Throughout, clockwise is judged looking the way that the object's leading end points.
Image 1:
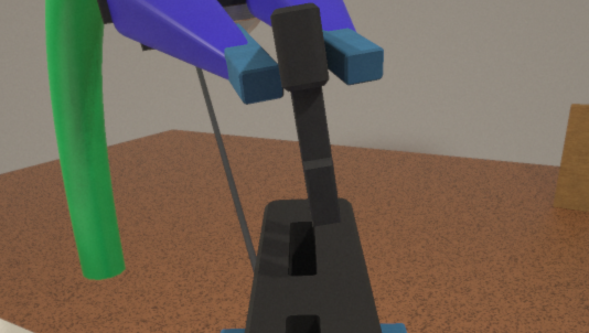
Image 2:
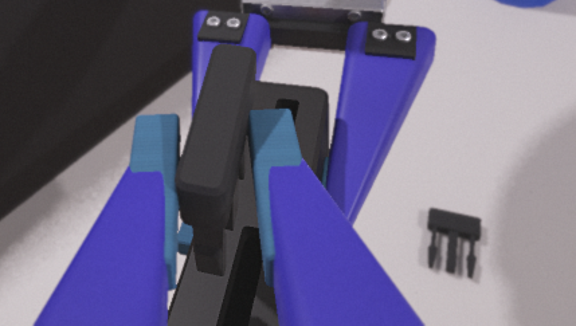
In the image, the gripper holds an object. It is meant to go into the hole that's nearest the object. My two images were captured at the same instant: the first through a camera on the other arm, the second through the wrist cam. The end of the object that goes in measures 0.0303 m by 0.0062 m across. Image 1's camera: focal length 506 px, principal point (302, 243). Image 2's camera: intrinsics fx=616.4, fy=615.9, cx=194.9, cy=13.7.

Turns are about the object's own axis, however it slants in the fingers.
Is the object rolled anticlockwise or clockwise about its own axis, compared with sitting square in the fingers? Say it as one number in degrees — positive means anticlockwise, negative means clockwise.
-15
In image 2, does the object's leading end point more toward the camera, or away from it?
Away
